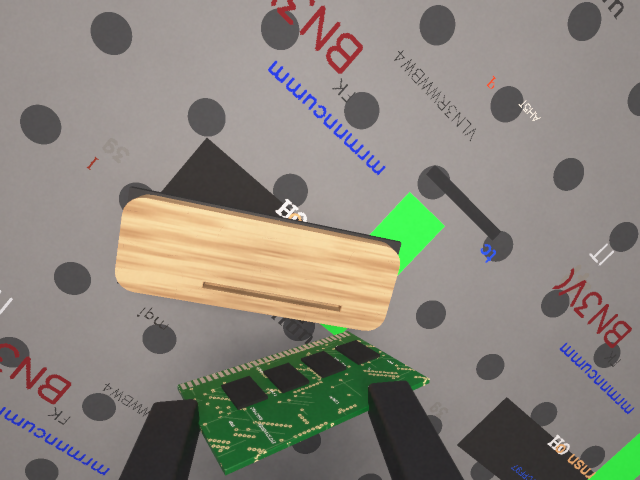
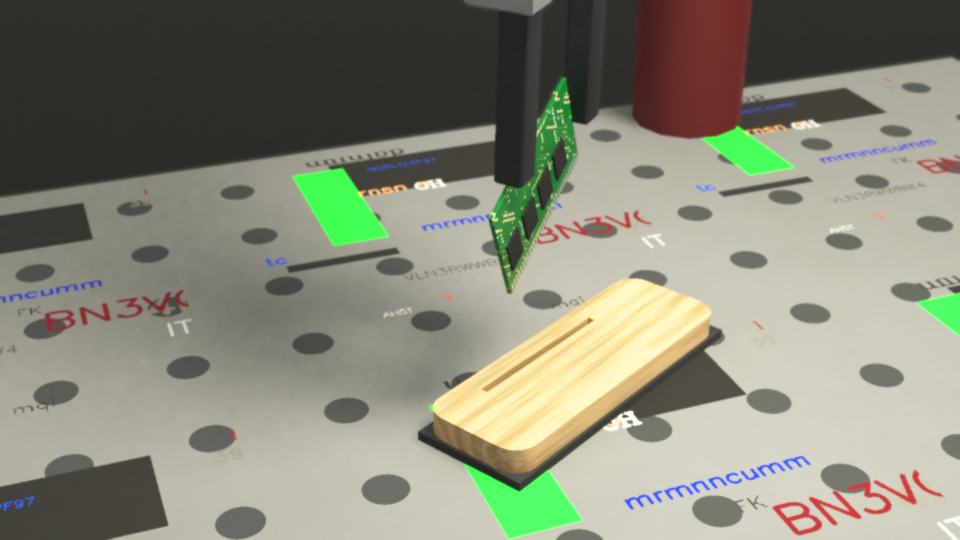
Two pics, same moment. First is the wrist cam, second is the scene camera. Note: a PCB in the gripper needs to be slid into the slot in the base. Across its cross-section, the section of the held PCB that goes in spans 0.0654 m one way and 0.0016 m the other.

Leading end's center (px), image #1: (272, 356)
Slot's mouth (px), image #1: (273, 297)
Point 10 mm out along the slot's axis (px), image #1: (273, 305)
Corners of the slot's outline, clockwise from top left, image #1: (203, 282), (341, 306), (340, 312), (202, 288)
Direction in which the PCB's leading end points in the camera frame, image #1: [-0.53, -0.16, 0.83]
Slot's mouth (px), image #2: (540, 352)
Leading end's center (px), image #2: (544, 223)
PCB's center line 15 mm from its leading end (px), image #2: (538, 197)
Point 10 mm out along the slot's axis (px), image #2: (540, 330)
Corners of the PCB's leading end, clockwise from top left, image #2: (573, 159), (577, 159), (512, 291), (508, 290)
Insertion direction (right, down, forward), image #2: [0.00, 0.88, 0.48]
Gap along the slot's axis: 55.3 mm
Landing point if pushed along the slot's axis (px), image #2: (540, 352)
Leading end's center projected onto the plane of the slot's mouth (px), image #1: (272, 297)
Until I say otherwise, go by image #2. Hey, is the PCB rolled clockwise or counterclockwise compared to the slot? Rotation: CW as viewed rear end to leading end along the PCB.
Counterclockwise
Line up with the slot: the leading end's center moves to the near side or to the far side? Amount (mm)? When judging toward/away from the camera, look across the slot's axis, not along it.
0.4 mm to the near side
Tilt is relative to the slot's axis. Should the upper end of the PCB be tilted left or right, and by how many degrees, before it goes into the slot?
Right, 8 degrees
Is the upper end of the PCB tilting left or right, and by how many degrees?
Left, 8 degrees
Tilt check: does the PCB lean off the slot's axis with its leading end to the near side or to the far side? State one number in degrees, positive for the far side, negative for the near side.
25
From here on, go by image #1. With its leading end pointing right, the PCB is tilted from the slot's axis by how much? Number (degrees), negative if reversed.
-26
